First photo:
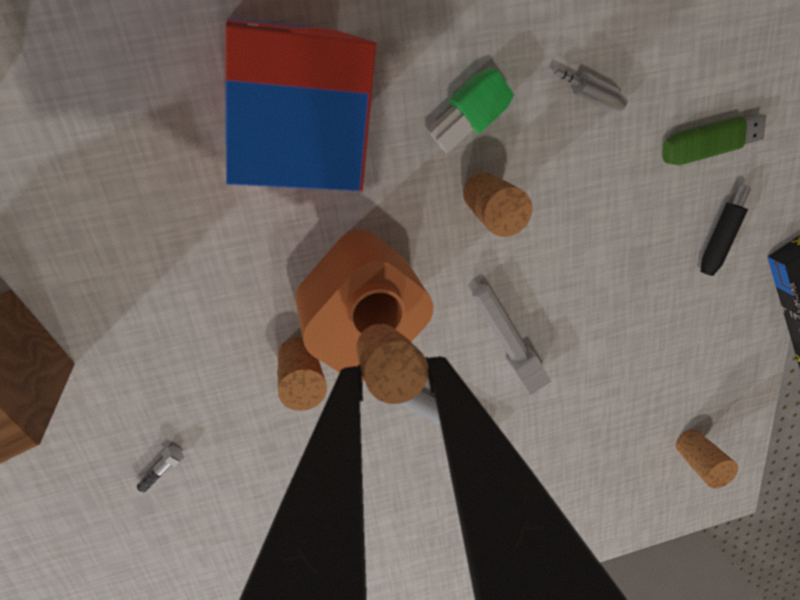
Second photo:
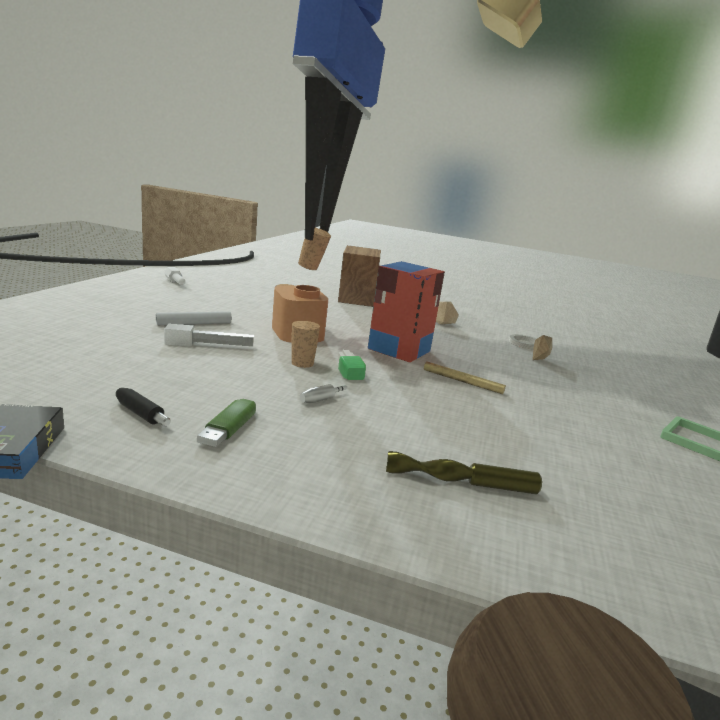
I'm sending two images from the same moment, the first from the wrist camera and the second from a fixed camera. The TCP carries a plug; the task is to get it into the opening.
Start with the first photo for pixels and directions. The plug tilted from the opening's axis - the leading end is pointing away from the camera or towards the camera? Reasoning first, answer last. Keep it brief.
If it were straight, the plug would be seen about 33° from end-on
It's seen about 19° from end-on
Its back end leans 33 - 19 = 14° towards the camera, so its leading end points away from the camera
Answer: away
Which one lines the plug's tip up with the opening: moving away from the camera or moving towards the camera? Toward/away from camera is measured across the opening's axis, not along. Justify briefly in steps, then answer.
The first photo: leading end at [379, 346], opening at [377, 315]
The second photo: leading end at [307, 266], opening at [307, 288]
Let g be the gap along the axis, d the offset away from the first photo's camera, and s the offset to the right in the first photo
s ≈ -4.2 mm
In the first photo it looks 11.0 mm out along the axis: 0.5 g + 0.87 d + 0.01 s = 11.0
In the second photo it looks 19.1 mm out along the axis: 0.97 g + 0.04 d - 0.24 s = 19.1
Solving: g = 18.6 mm, d = 2.0 mm
Answer: towards
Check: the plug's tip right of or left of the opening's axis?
left
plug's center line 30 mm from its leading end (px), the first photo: [395, 371]
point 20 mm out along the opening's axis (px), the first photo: [388, 339]
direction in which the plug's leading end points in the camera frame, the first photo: [-0.21, -0.20, 0.96]
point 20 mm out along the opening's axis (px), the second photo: [309, 265]
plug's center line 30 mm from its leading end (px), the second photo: [318, 234]
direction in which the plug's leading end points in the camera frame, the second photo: [-0.35, 0.84, 0.41]
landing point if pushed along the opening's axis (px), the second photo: [305, 286]
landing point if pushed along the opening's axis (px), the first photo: [370, 323]
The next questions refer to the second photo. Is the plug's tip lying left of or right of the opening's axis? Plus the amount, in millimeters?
left, 1.4 mm
